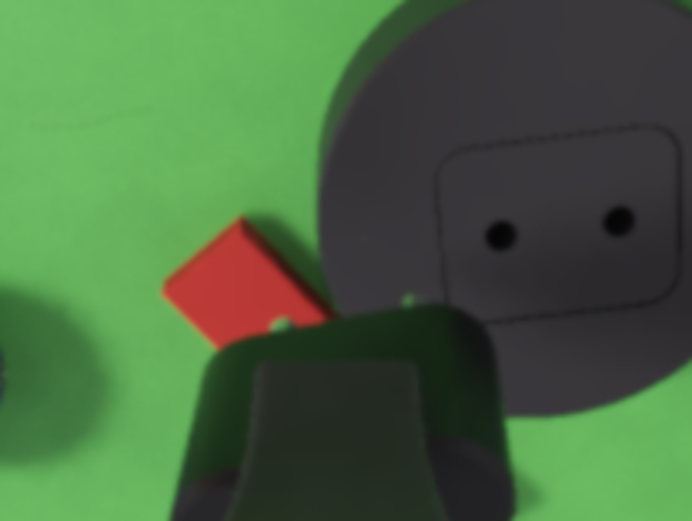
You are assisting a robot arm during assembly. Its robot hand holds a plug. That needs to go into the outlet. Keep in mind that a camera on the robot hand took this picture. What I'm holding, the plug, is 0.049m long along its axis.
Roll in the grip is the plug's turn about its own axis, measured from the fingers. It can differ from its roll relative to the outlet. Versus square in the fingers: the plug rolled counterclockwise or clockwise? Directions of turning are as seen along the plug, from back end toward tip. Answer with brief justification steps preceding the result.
Across its tip, its midline runs from (271,332) to (429,303)
Square in the fingers, that would run from (268,316) to (431,318)
So it's rolled about 13° counterclockwise
=> counterclockwise
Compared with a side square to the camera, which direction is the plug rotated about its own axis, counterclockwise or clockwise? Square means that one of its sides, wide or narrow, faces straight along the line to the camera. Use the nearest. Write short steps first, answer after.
Across its tip, its midline runs from (271,332) to (429,303)
Square to the camera, that would run from (268,313) to (431,321)
So it's rolled about 15° counterclockwise
=> counterclockwise
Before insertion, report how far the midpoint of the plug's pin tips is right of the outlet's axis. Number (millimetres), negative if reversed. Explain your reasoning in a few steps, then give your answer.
Tip at (349,317), outlet at (559,228)
Gap along the axis ≈ 28.6 mm
Pushed straight in, it lands at (346,240)
Its miss has a component of 210.7 px left
Scale that way ≈ 6.23 px/mm
Offset = 210.7 / 6.23 = 33.8 mm
=> -33.8
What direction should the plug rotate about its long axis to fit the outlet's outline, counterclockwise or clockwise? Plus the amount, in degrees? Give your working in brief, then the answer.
Across its tip, its midline runs from (271,332) to (429,303)
Matched to the outlet, that would run from (269,325) to (431,309)
So it's rolled about 5° counterclockwise
=> clockwise, 5°
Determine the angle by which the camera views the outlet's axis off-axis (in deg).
24°
